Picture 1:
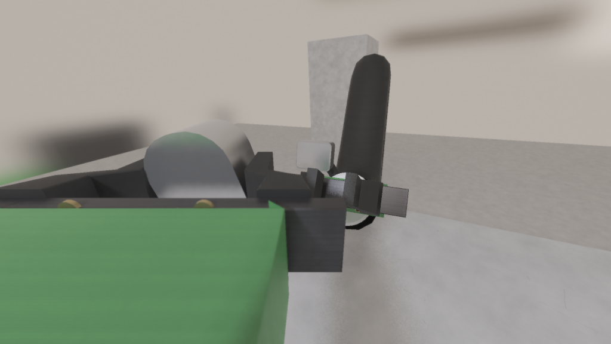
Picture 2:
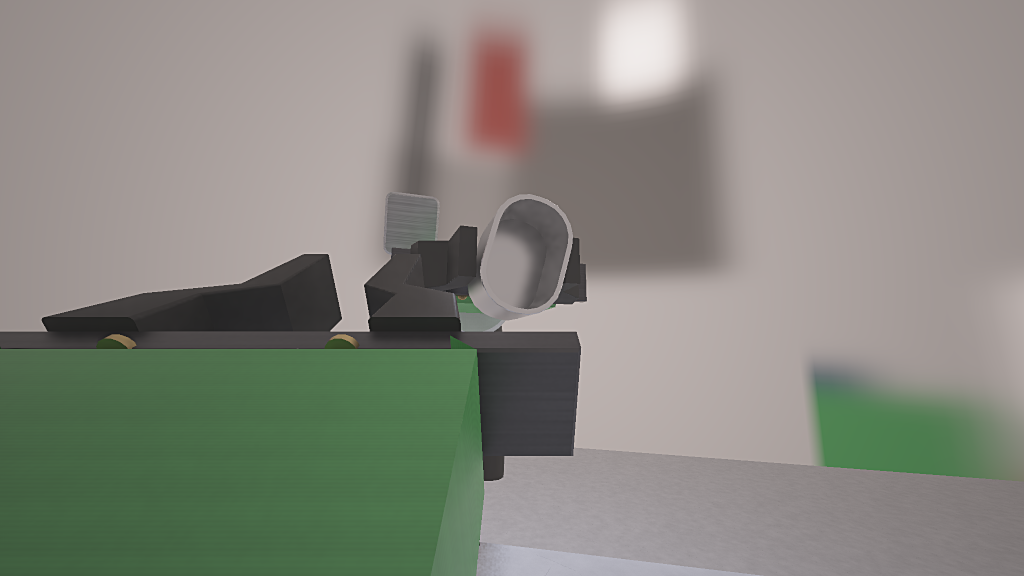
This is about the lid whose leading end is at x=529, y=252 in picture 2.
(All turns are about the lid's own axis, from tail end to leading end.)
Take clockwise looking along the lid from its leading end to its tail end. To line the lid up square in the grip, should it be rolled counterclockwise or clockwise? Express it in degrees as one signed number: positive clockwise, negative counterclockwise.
-16

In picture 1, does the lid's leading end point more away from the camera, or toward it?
Away

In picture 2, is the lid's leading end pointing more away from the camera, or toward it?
Toward

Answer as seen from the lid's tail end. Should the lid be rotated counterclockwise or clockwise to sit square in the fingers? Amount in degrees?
16° clockwise

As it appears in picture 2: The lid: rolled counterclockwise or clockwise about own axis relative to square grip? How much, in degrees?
16° clockwise
